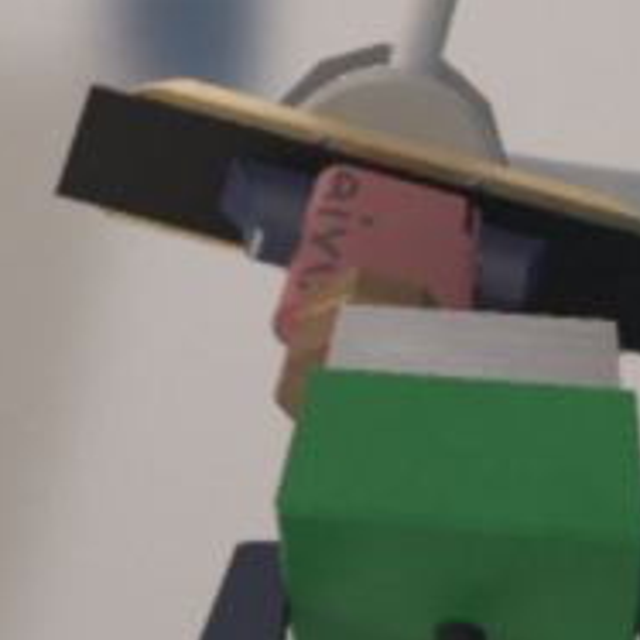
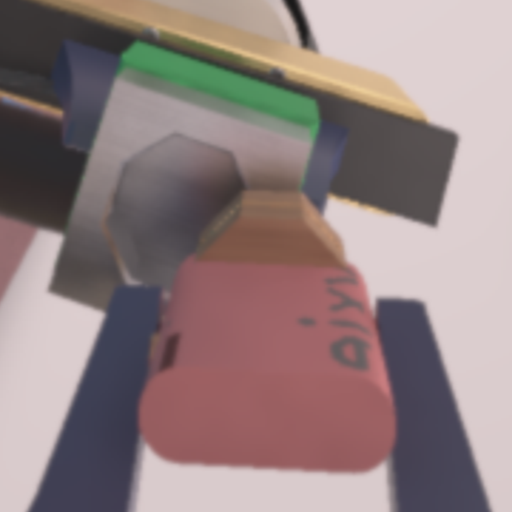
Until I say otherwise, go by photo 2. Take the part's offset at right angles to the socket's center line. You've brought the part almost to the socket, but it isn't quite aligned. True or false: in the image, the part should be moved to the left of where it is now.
True
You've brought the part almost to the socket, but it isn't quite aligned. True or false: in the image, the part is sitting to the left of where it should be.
False
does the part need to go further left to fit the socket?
yes
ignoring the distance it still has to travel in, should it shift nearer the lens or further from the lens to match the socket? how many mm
nearer the lens, 4 mm
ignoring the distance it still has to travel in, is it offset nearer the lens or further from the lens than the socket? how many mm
further from the lens, 4 mm
